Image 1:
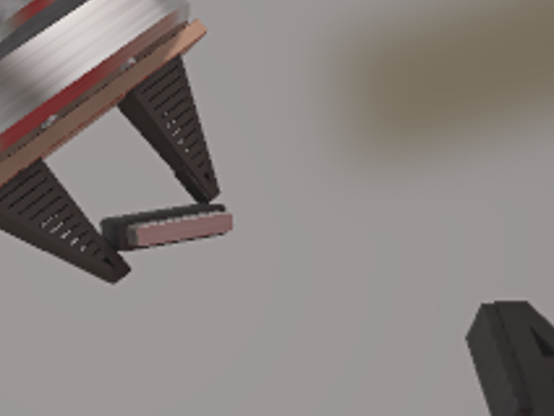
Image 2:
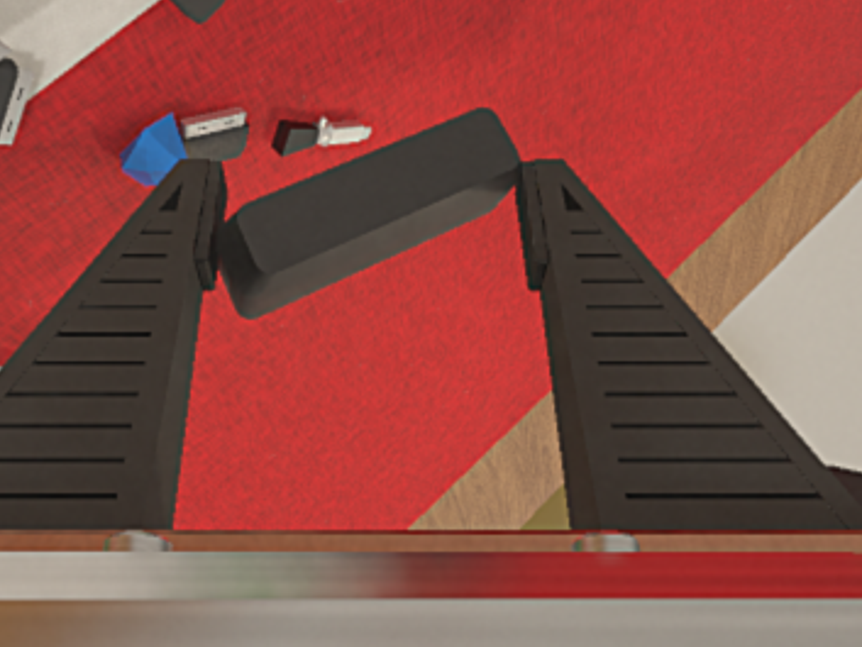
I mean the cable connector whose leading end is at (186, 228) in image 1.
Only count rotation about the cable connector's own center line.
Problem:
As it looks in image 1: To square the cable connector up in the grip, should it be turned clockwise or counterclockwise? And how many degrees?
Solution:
counterclockwise, 26.3°
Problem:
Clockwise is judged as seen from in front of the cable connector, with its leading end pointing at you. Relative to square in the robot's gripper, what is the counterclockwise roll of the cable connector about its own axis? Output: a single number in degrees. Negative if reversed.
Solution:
-26.3
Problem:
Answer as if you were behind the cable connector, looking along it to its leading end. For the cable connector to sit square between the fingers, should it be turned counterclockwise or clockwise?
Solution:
clockwise
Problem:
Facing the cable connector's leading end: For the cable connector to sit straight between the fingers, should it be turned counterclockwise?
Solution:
yes
